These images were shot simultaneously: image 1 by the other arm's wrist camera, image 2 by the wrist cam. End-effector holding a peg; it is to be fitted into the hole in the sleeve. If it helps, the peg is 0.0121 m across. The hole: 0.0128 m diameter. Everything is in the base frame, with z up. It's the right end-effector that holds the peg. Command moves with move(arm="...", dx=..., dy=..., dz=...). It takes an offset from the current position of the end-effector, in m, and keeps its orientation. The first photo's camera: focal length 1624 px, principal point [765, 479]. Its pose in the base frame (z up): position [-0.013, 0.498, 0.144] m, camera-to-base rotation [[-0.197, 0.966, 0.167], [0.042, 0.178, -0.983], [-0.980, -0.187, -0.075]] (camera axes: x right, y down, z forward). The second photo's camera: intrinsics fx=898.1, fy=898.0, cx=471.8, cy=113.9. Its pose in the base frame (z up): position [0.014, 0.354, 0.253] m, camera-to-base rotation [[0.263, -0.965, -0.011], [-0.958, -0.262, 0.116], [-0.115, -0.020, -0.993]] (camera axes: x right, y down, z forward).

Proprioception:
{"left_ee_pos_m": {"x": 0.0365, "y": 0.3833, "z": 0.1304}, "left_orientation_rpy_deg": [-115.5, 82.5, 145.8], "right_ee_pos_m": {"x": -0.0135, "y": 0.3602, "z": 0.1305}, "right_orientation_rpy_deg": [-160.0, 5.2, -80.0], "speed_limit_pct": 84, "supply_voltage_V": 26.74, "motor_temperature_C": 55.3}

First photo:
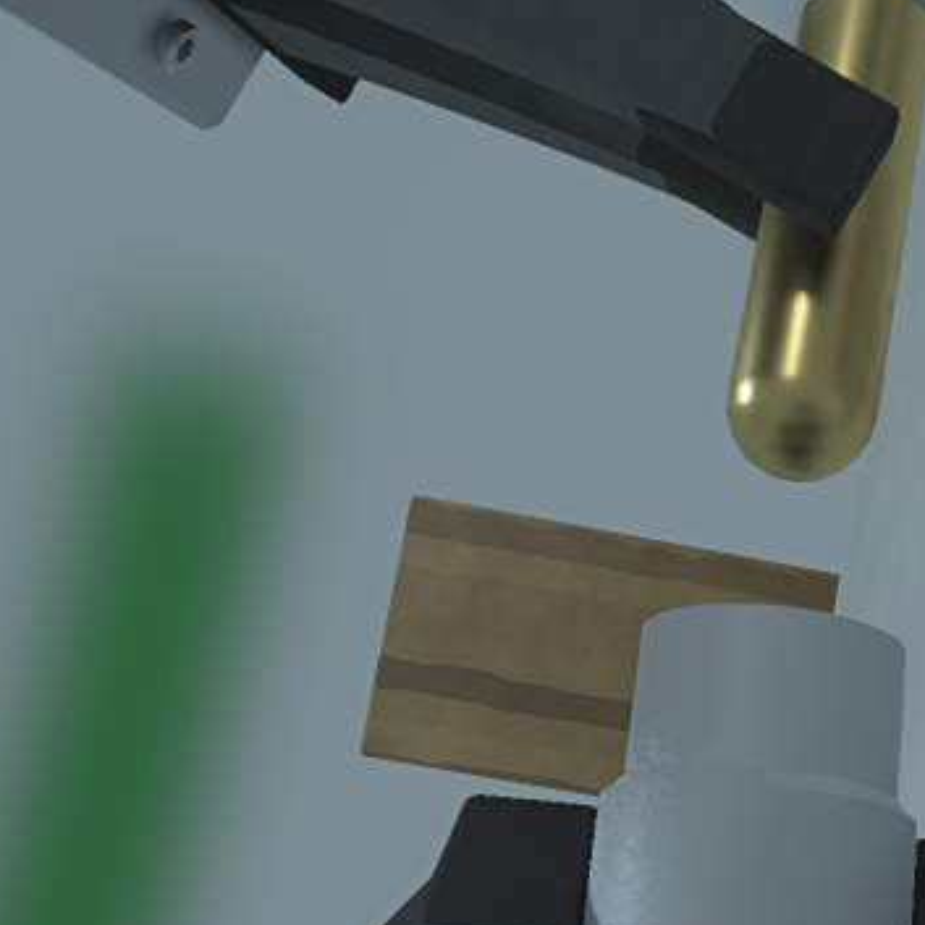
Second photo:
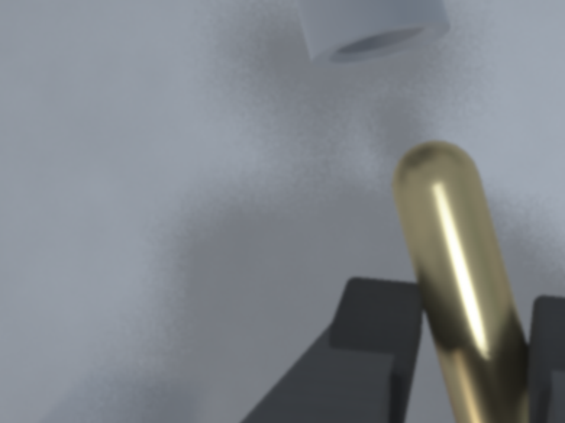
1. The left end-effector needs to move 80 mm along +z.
move(arm="left", dx=0.0000, dy=0.0000, dz=0.0800)
